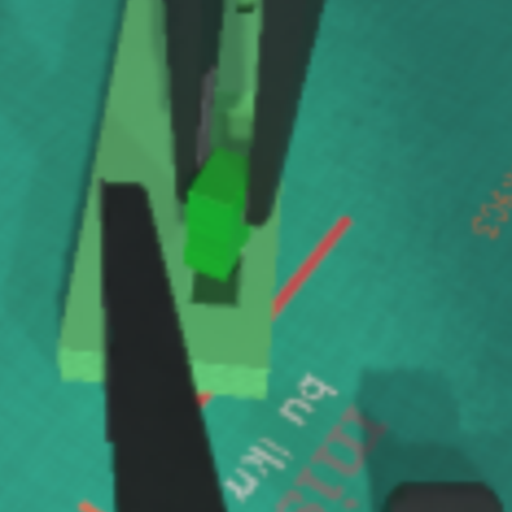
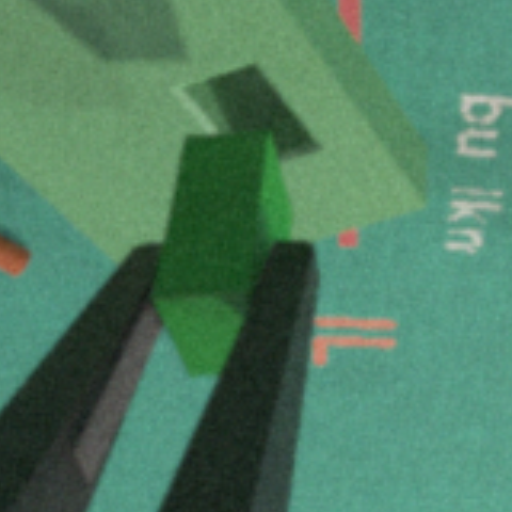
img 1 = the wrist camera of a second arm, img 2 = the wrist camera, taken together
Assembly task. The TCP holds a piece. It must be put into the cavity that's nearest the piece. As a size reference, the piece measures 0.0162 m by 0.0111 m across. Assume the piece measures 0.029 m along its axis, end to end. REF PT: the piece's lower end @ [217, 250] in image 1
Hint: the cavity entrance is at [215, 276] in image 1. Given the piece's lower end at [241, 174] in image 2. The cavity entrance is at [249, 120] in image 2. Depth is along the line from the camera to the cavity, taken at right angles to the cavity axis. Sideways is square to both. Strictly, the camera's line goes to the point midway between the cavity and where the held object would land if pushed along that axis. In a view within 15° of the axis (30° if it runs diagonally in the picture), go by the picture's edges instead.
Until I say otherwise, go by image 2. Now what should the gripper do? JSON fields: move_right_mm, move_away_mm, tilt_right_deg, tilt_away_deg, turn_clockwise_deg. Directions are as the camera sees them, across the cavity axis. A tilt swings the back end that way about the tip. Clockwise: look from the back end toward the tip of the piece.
{"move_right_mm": -0.2, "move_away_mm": 0.0, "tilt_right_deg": -1, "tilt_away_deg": 1, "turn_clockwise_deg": -19}
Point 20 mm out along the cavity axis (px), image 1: [218, 227]
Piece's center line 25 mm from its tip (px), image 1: [223, 186]
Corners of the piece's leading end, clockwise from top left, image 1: [210, 220], [250, 236], [224, 281], [183, 265]
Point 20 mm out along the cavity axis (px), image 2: [231, 222]
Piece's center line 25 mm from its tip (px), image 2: [220, 314]
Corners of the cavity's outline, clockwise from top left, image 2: [179, 91], [252, 66], [315, 147], [246, 169]
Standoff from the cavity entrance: 11 mm
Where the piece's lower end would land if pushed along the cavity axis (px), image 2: [251, 120]
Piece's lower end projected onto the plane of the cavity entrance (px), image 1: [216, 276]
